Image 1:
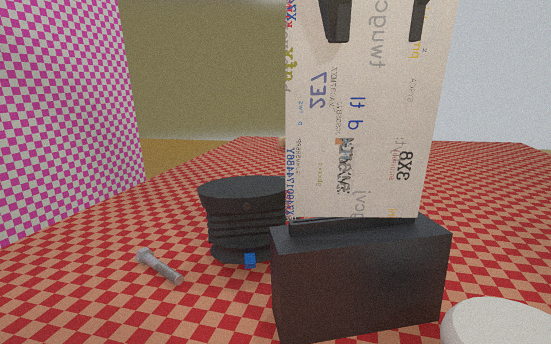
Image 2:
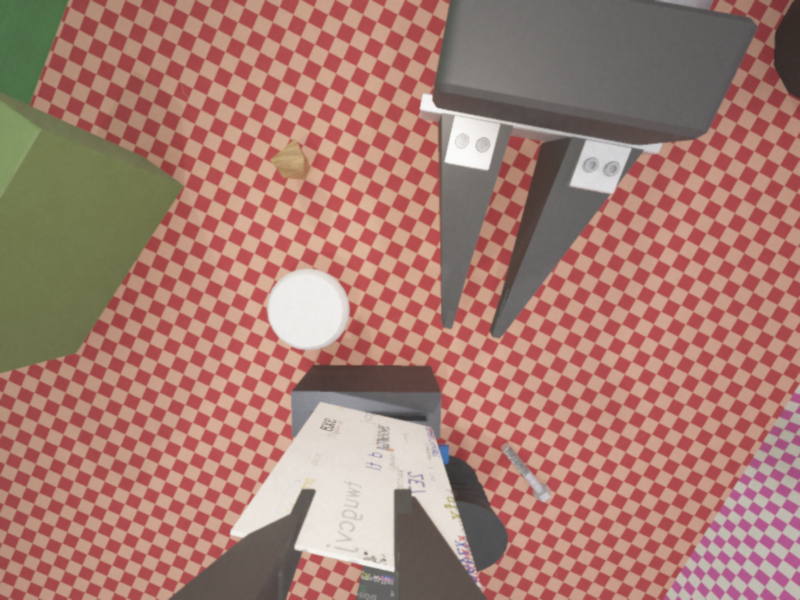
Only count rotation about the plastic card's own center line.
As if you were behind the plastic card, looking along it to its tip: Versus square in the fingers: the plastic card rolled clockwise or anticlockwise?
Clockwise
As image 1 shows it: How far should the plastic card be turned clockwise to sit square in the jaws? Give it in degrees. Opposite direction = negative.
-13
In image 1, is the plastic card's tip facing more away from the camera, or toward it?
Away
